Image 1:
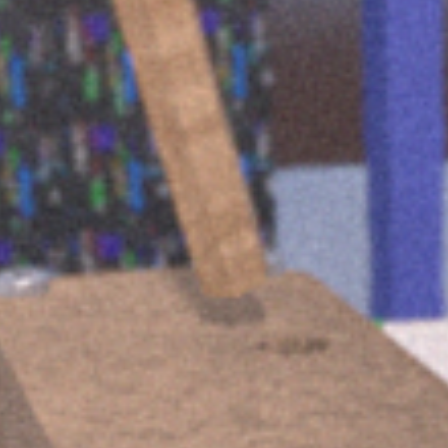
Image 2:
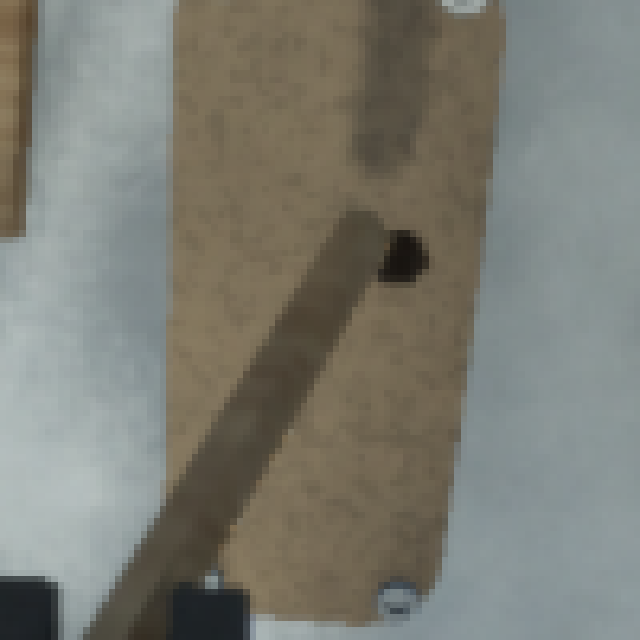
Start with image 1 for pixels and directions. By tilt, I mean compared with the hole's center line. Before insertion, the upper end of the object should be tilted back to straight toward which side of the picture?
Right
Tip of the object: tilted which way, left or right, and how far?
12° to the right
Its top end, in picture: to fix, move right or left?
right
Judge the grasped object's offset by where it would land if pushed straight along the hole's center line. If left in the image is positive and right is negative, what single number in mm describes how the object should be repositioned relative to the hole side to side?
-6 mm
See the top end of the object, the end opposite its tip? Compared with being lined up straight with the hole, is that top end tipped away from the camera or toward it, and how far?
Toward the camera, 15 degrees.
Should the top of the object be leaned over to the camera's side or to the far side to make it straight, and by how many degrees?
To the far side, 15 degrees.
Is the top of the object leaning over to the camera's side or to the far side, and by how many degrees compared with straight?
To the camera's side, 15 degrees.
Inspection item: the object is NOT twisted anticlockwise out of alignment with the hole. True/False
False
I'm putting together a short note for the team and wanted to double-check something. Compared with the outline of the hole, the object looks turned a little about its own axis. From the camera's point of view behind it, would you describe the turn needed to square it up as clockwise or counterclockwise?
Clockwise
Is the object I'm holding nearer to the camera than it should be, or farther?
It's farther than it should be.
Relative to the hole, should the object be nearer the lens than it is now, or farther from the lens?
Nearer
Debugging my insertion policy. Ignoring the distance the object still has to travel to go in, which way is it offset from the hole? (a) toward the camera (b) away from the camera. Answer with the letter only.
b
